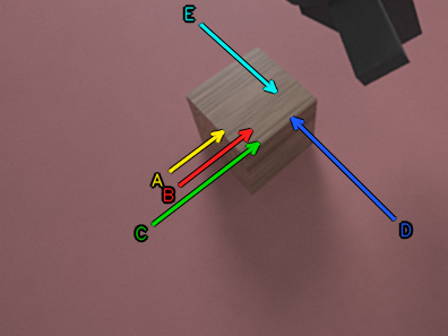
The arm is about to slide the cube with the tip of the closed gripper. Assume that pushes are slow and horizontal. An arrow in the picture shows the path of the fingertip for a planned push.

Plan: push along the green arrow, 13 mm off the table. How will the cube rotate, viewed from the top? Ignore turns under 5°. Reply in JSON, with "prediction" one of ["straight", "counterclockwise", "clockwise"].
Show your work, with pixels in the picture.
The push goes from [153, 224] to [257, 144].
In the picture, it goes mostly right.
The center of mass is at [254, 121]. Projected to the push's height, it's at [255, 125].
The push's line passes below the center of mass.
Pushing right, below the center of mass, turns it counterclockwise.
Answer: {"prediction": "counterclockwise"}
